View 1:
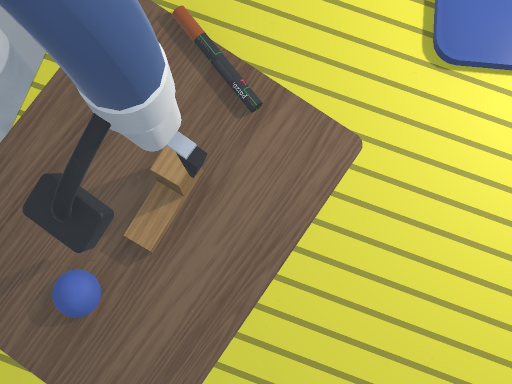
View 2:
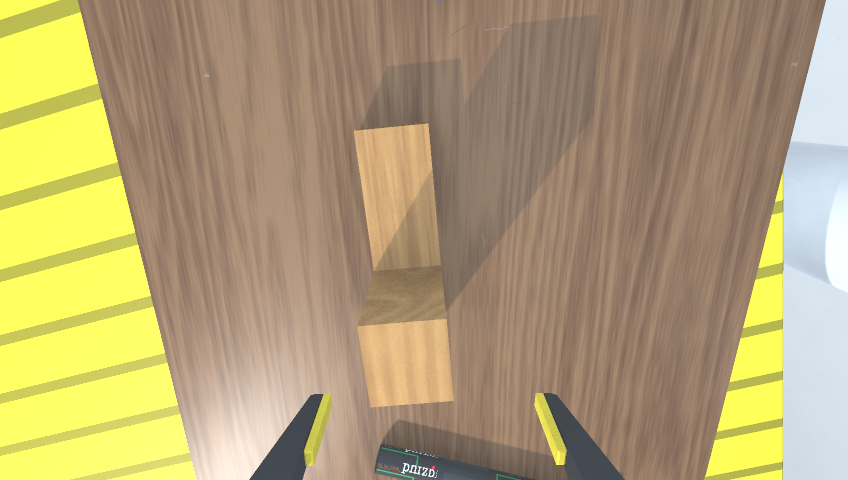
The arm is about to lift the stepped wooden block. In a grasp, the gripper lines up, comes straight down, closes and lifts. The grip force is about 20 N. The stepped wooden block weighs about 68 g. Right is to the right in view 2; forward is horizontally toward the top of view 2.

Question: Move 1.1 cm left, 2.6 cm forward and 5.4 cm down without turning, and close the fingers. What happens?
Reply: The fingers miss it, and close on air.

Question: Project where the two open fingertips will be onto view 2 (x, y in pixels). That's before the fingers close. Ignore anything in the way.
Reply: (329, 260) and (481, 260)

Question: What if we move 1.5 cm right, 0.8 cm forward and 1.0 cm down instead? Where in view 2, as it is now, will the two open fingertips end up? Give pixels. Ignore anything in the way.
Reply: (382, 358) and (574, 358)

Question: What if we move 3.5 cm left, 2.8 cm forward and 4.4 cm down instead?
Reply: (261, 264) and (422, 263)

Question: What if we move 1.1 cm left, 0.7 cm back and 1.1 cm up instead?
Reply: (288, 444) and (505, 443)
